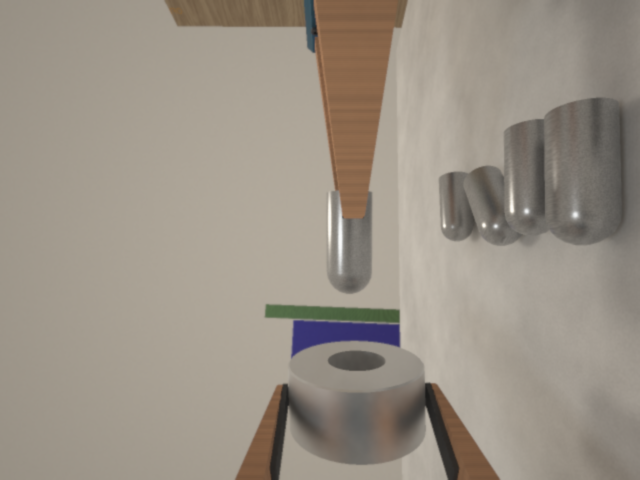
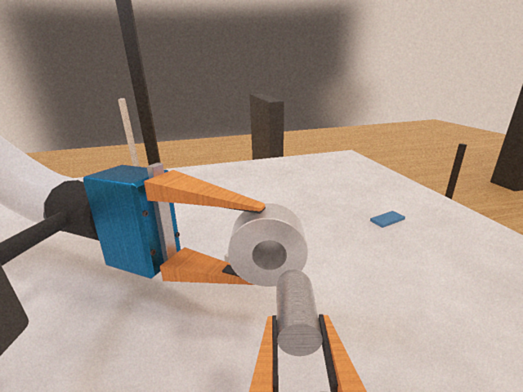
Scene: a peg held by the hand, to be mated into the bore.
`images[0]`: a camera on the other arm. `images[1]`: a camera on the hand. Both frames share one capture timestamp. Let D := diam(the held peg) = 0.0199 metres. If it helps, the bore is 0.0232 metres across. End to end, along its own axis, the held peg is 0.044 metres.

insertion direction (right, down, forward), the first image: [0.03, 1.00, 0.03]
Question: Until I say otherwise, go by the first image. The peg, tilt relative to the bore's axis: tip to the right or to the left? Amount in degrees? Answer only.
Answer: 1° left
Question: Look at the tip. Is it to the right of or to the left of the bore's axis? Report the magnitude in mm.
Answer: 2 mm left
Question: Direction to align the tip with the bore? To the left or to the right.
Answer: right
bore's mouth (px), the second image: [269, 255]
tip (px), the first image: [349, 293]
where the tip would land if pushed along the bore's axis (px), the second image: [290, 253]
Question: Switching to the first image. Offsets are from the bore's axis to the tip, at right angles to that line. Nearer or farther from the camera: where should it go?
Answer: nearer
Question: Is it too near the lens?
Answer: No
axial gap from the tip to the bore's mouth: 25 mm
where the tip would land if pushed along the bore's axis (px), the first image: [350, 348]
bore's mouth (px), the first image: [356, 360]
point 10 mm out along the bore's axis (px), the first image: [355, 335]
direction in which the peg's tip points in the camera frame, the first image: [0.00, 1.00, 0.03]
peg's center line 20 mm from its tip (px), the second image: [295, 301]
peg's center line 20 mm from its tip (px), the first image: [349, 247]
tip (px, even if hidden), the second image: [292, 276]
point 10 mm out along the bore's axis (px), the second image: [269, 264]
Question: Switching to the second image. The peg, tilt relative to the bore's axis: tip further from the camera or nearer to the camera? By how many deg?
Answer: 1° nearer
